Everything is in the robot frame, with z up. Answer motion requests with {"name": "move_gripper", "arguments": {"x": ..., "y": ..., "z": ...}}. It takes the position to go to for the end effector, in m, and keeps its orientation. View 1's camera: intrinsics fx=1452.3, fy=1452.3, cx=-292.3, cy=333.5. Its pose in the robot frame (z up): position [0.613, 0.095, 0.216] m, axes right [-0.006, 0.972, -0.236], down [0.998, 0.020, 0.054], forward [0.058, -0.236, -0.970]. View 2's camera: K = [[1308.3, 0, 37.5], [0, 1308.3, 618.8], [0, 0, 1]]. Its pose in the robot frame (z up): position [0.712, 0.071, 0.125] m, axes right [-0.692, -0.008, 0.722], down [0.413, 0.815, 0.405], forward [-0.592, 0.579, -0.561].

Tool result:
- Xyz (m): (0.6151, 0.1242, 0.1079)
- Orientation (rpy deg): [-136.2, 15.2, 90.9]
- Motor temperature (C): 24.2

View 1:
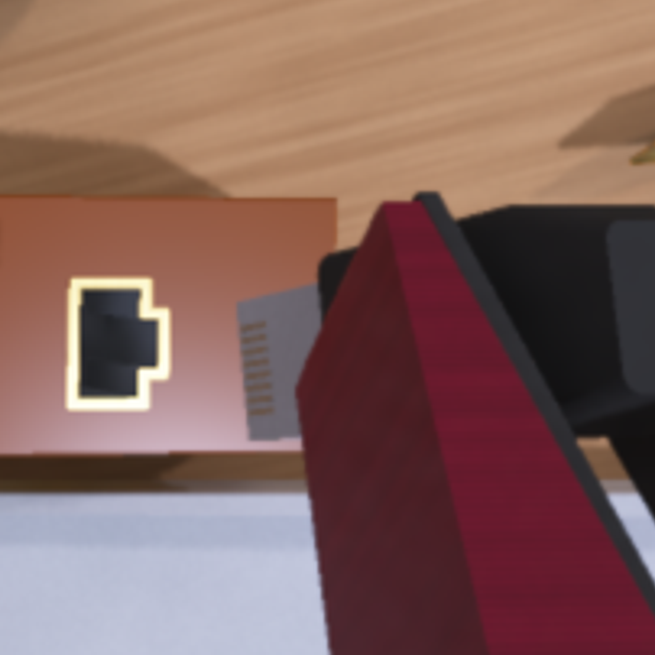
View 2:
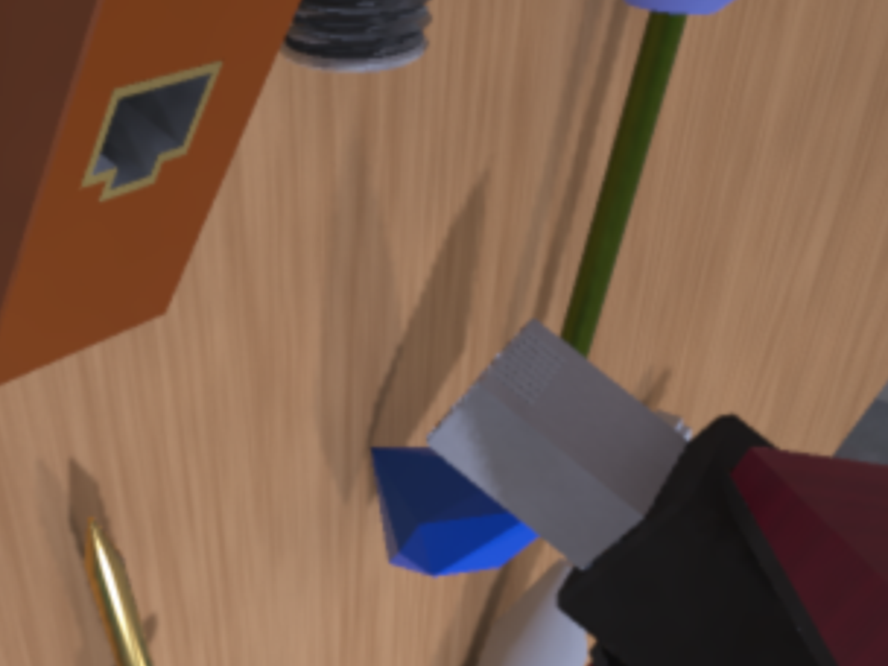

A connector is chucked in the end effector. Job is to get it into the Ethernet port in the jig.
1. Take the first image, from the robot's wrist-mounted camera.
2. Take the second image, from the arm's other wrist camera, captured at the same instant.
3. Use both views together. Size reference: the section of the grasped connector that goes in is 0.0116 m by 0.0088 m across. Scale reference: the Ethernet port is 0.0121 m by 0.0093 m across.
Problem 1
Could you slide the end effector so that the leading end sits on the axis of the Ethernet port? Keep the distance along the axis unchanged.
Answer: {"name": "move_gripper", "arguments": {"x": 0.6151, "y": 0.1244, "z": 0.1078}}
